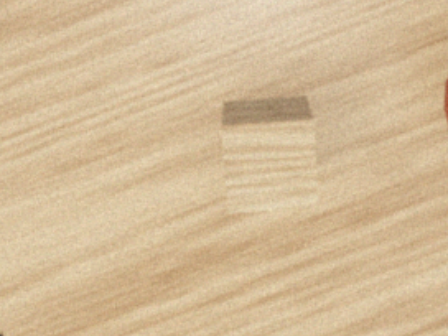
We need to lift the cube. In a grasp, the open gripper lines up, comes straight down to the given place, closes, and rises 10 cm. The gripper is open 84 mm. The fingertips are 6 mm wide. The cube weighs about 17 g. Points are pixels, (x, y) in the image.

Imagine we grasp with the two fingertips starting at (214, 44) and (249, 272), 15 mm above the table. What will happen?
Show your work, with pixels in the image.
Way in: clear.
The fingers overlap it by 15 mm from their tips.
Width at the pads: 29 mm
Once gripped, the pads press on it head-on.
Weight: about 17 g
Center of mass: (269, 152), 14 mm horizontally from the middle of where it's gripped
The pads can hold that.
Answer: It's held firmly, and lifts cleanly.
